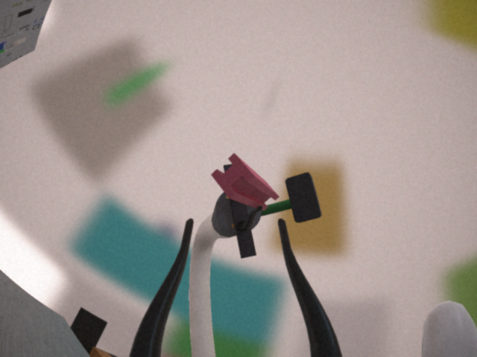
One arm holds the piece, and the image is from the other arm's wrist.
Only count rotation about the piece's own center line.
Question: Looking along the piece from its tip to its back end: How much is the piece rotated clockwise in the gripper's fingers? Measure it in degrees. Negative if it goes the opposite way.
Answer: -27.5
